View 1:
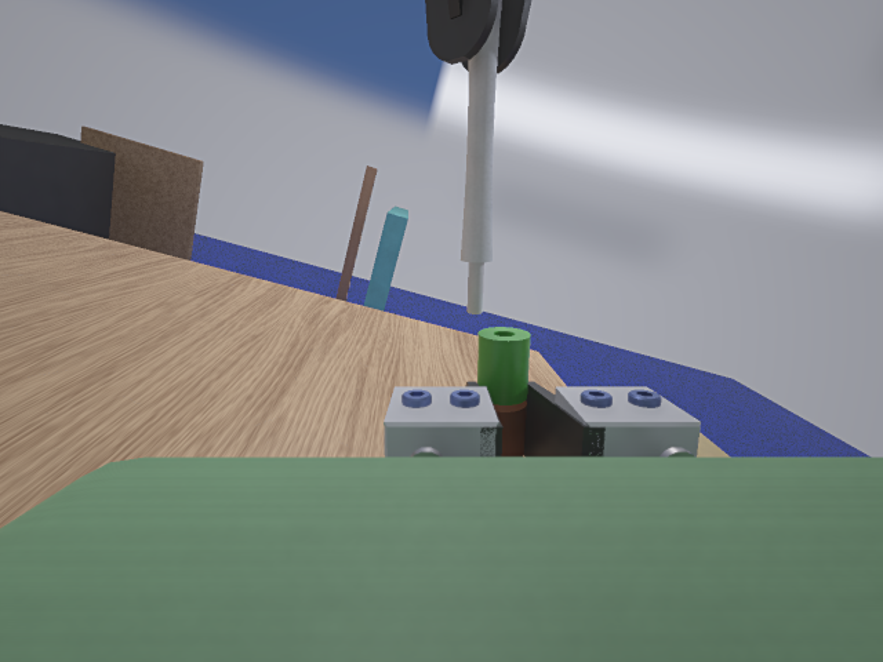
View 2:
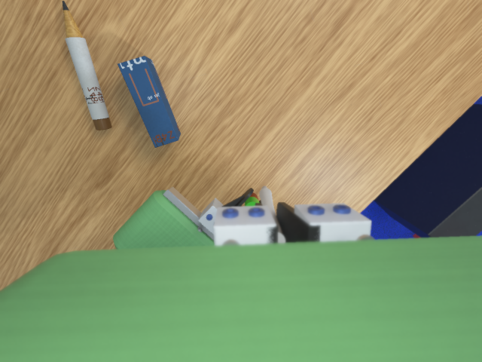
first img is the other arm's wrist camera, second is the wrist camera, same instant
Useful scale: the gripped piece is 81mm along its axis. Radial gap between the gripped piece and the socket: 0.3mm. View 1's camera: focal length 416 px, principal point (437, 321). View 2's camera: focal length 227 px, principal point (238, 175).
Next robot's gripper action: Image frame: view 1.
Swing the gripped piece's rear end 4° further from the camera, pivoting on its leading end. Move the gripped piece 7 mm to the right and 17 mm nearer to the camera. Then slide it straight in.
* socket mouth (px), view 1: (504, 333)
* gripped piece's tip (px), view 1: (474, 312)
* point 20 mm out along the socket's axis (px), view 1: (507, 246)
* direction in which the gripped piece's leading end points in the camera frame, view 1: [0.00, 0.95, 0.30]
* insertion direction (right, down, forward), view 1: [0.00, 0.97, 0.24]
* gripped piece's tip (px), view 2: (264, 188)
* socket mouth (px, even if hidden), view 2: (252, 209)
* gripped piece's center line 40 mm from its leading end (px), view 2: (267, 206)
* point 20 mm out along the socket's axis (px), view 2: (254, 218)
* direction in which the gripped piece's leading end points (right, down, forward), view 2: [0.06, -0.20, 0.98]
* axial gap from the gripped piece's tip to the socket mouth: 1 mm
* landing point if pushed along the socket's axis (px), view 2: (264, 188)
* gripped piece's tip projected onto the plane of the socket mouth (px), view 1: (474, 316)
